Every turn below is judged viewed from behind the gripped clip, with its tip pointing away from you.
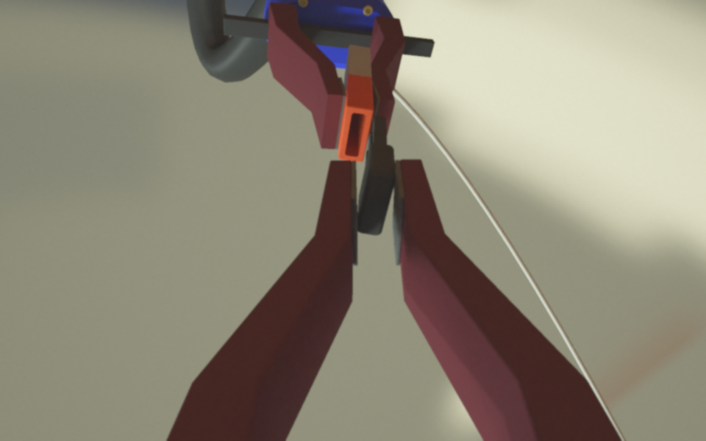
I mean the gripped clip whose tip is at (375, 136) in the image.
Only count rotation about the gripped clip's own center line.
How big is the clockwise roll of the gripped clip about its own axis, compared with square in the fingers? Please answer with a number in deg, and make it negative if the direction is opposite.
11
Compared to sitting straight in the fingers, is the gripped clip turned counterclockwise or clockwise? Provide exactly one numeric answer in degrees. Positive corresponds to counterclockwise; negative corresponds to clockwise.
-11
